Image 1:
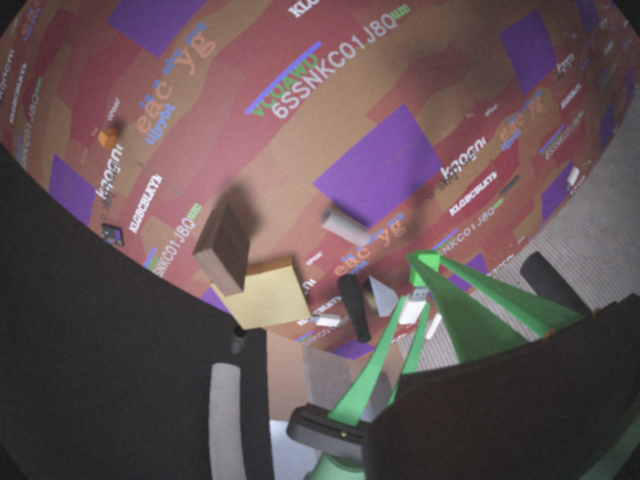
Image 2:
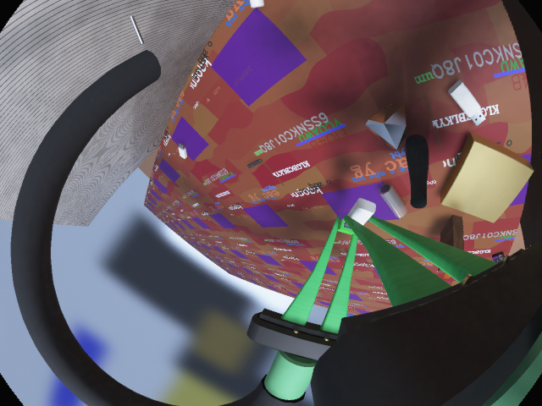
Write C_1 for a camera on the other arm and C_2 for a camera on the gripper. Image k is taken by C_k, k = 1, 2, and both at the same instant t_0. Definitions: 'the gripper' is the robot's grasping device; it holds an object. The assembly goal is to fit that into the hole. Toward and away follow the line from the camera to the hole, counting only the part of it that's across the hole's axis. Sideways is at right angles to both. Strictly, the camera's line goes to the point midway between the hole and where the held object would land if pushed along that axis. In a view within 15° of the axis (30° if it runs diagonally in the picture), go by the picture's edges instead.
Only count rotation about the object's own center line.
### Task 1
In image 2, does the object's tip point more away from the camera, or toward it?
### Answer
Away
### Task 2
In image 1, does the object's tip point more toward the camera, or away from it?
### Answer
Toward
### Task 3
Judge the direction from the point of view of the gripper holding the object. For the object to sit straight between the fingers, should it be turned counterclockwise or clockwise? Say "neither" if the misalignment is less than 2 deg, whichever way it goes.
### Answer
Counterclockwise
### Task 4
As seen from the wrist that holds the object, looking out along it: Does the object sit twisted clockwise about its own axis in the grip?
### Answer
Yes
